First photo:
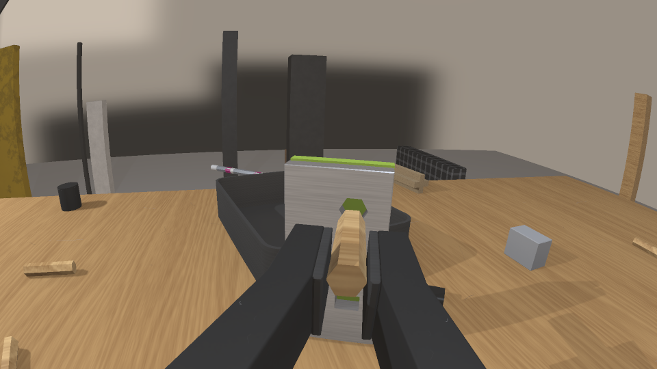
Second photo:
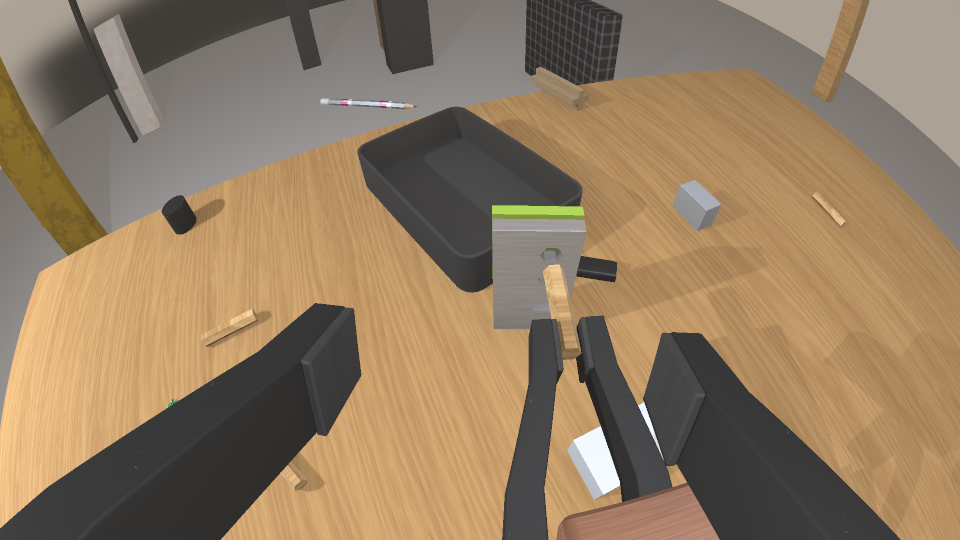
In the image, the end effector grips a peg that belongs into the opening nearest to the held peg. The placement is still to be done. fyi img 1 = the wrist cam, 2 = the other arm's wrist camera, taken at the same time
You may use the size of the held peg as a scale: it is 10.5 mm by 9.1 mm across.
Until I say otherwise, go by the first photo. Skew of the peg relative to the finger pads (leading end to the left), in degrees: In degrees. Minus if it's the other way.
0
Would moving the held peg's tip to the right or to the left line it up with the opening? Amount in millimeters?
0 mm
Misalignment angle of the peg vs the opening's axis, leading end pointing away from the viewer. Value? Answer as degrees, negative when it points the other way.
5
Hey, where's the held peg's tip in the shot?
(351, 221)
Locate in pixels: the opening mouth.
(353, 210)
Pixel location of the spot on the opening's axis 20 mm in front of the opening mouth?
(347, 230)
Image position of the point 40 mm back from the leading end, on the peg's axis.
(347, 267)
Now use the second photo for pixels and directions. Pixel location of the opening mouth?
(551, 255)
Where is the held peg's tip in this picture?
(553, 271)
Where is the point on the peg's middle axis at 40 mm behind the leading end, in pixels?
(567, 339)
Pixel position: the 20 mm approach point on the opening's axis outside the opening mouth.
(554, 287)
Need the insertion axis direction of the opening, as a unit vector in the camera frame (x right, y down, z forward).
[0.04, -0.78, 0.62]
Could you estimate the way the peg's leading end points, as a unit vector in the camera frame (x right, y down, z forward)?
[-0.04, -0.73, 0.68]
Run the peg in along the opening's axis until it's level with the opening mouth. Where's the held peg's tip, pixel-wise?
(551, 256)
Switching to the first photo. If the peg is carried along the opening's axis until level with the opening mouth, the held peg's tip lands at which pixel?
(354, 212)
